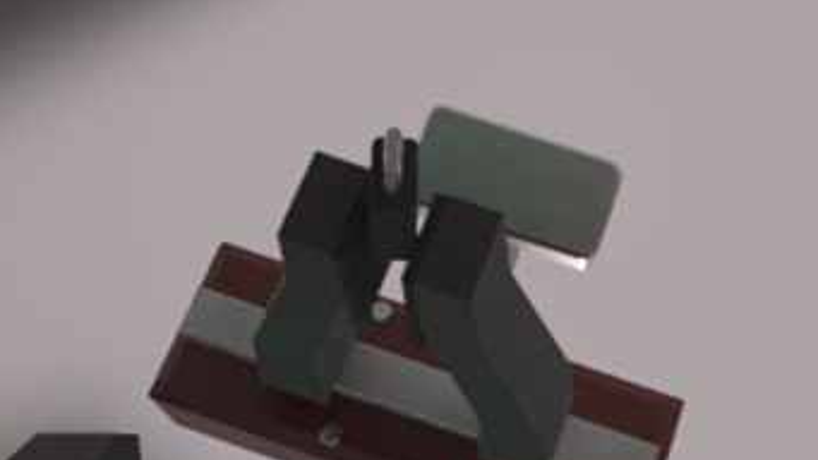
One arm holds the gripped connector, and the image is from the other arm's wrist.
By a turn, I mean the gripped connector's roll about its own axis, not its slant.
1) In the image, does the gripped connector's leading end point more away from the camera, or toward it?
Toward
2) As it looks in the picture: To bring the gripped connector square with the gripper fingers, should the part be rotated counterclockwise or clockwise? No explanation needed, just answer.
Clockwise
